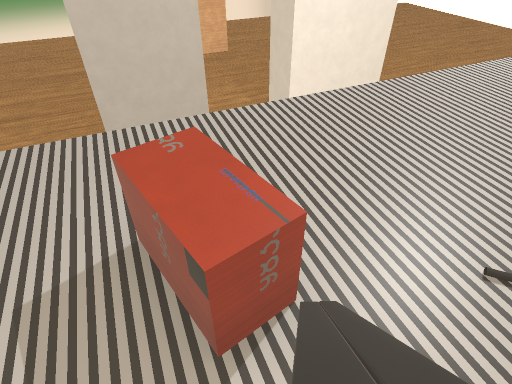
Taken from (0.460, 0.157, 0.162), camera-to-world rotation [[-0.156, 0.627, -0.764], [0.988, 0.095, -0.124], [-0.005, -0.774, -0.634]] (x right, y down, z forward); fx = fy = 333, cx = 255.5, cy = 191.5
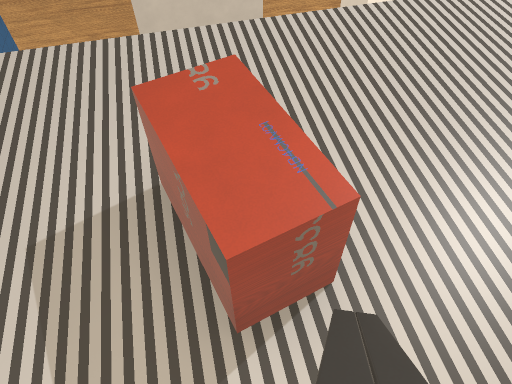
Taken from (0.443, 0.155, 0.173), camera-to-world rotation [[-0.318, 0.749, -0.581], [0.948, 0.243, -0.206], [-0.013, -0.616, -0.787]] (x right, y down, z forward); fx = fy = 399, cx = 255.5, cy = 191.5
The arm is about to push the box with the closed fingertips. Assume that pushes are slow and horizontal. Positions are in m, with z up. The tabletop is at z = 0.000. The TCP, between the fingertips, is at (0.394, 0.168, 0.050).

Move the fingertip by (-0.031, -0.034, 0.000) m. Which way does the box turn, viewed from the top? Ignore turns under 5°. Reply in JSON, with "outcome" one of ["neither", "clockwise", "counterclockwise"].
{"outcome": "neither"}
